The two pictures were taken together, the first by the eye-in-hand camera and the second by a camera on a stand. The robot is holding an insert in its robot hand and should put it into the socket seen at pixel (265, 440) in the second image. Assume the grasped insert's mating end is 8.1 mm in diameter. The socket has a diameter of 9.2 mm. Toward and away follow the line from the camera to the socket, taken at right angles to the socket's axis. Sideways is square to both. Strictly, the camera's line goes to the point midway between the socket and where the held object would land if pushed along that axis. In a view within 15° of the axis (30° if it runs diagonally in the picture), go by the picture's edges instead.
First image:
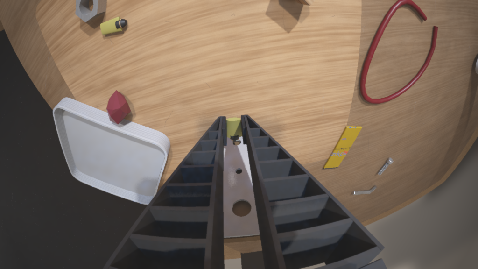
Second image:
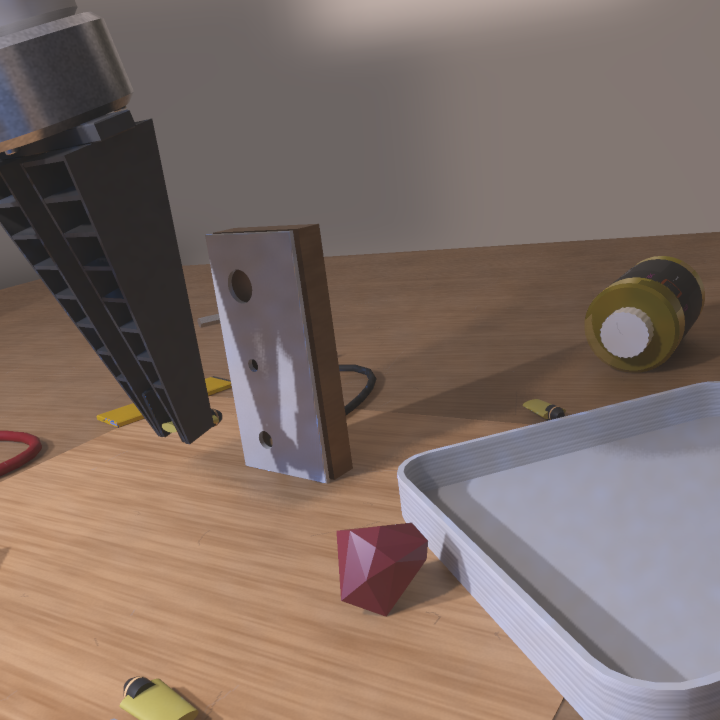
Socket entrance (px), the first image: (236, 142)
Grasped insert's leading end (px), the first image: (234, 139)
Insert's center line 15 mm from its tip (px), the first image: (234, 128)
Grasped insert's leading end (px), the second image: (219, 415)
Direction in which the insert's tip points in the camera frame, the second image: [0.67, -0.14, 0.73]
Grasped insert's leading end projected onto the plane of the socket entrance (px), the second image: (258, 397)
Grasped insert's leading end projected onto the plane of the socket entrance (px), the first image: (237, 157)
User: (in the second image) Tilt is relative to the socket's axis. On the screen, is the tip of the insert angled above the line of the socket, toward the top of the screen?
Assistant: No
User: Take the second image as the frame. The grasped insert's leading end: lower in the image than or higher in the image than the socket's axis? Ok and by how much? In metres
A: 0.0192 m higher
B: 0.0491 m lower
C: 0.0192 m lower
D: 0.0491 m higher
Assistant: A
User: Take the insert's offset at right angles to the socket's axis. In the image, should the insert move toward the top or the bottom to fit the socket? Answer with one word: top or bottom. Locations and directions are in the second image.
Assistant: bottom
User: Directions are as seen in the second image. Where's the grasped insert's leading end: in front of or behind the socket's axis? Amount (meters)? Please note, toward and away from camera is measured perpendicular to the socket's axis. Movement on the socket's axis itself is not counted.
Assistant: 0.0089 m in front
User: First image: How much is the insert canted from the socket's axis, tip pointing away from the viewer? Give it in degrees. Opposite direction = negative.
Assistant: 8
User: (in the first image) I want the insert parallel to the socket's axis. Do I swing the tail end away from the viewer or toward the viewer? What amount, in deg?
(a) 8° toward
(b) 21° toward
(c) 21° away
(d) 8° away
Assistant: d
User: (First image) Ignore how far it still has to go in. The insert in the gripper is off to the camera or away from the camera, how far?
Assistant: To the camera, 21.1 mm.
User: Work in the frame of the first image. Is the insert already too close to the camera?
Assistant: Yes
